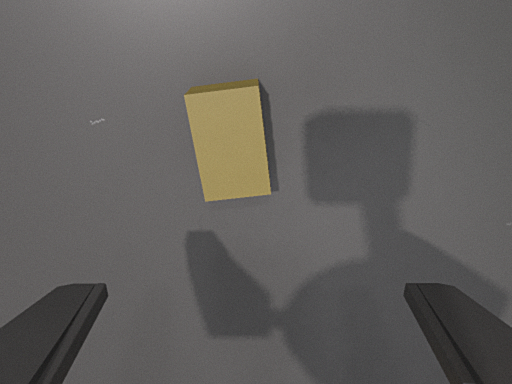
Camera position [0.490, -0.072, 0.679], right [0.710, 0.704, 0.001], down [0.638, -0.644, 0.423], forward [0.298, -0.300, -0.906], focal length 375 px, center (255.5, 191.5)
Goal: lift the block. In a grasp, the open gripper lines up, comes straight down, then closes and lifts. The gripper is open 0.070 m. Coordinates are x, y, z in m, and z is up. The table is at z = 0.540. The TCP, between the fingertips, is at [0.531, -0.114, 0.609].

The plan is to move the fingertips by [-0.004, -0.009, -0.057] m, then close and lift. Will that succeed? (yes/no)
no

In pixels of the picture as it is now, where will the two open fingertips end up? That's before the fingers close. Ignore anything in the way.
[138, 197] and [323, 196]
